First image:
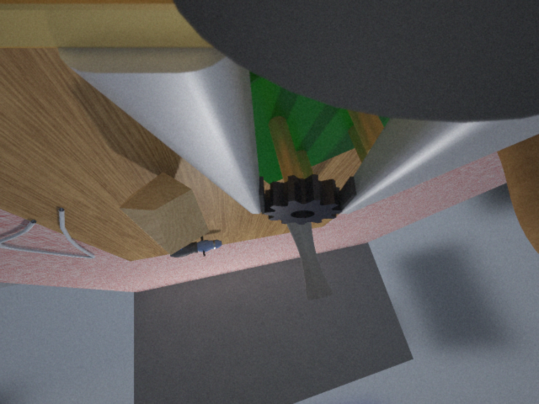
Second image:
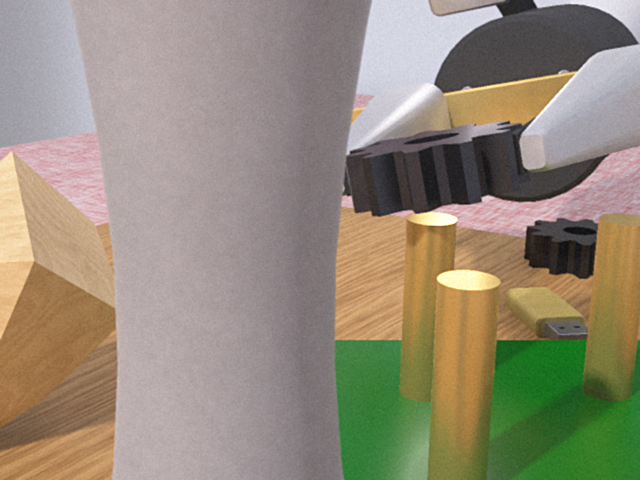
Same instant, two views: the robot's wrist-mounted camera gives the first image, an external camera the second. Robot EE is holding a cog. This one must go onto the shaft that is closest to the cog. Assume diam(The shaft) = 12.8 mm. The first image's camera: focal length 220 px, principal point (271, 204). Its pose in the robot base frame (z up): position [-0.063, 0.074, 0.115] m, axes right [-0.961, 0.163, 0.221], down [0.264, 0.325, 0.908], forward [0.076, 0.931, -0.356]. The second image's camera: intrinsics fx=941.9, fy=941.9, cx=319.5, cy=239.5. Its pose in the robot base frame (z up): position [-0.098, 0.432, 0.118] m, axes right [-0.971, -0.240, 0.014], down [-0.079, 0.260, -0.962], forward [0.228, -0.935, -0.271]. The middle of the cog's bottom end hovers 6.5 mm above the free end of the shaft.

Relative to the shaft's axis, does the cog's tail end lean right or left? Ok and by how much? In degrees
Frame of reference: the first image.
left, 12°
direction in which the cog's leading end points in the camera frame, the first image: [0.00, -0.93, 0.36]
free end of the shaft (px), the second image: (431, 218)
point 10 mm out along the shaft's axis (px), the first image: (299, 197)
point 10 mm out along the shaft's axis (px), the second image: (433, 180)
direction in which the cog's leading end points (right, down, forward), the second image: [0.19, 0.96, 0.18]
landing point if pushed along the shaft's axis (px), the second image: (439, 219)
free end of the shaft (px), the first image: (295, 183)
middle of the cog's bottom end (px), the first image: (301, 191)
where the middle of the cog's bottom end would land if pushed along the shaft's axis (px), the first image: (298, 182)
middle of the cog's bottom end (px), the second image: (440, 194)
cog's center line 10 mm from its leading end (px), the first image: (302, 207)
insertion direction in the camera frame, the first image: [-0.22, -0.91, 0.36]
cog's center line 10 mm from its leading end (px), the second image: (434, 155)

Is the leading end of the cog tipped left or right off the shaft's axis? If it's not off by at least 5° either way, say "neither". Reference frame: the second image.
right

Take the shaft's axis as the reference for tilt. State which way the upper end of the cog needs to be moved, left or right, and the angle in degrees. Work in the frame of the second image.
Right, 12 degrees

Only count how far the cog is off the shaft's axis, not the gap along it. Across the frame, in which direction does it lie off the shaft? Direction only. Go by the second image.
right

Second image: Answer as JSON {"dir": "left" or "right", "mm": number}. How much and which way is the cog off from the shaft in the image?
{"dir": "right", "mm": 2}
